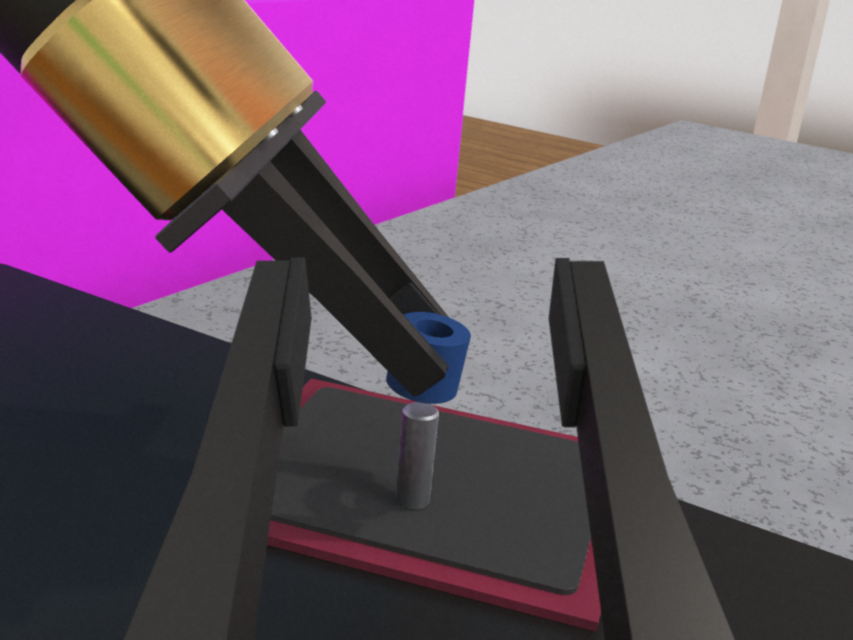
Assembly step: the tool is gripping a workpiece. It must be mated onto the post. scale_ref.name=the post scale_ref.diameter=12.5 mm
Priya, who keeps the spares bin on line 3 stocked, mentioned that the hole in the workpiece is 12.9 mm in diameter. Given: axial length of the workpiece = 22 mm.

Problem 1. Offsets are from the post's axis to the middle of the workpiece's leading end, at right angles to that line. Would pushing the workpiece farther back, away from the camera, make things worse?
Yes

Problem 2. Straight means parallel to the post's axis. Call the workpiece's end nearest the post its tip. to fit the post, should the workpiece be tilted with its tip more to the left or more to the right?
right

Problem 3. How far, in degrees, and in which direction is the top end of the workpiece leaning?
6.6° to the right

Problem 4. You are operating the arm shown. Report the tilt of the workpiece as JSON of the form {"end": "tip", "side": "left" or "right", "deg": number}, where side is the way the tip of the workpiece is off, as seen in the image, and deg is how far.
{"end": "tip", "side": "left", "deg": 6.6}

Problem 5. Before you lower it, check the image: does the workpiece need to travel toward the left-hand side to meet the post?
No

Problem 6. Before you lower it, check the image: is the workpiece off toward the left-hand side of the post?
Yes
